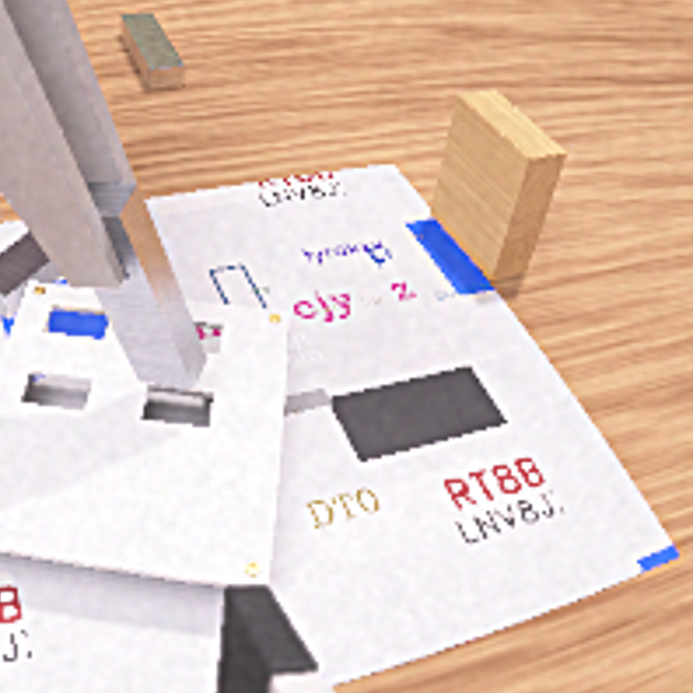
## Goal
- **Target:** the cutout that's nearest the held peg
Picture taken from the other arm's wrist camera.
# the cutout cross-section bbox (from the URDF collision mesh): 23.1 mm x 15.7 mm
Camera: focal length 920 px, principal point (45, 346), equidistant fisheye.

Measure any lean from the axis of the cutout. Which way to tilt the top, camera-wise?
Away from the camera.

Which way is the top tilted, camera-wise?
Toward the camera.

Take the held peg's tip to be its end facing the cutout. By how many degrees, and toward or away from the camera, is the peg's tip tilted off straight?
4 degrees, away from the camera.

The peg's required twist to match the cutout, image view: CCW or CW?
CCW

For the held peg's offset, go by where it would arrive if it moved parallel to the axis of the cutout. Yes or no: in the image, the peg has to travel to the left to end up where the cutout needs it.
No

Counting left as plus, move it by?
-2.6 mm

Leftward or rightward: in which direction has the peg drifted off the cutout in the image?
Leftward

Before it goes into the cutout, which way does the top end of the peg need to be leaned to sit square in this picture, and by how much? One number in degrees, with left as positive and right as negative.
-18°

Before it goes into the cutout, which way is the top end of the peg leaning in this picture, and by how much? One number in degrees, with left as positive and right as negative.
18°
